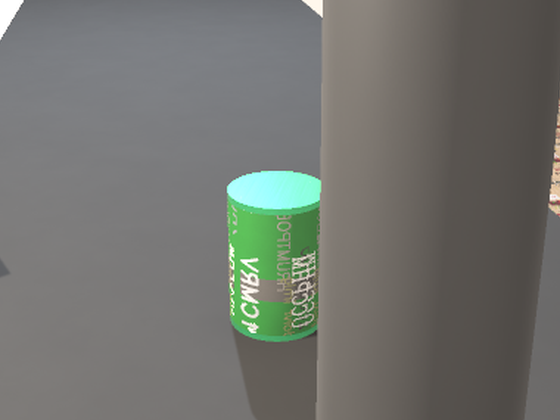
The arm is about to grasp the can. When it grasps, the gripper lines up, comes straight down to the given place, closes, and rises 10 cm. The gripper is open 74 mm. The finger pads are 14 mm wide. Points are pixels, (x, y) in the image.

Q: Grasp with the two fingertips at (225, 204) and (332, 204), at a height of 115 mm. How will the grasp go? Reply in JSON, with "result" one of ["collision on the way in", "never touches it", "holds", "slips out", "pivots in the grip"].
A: {"result": "never touches it"}
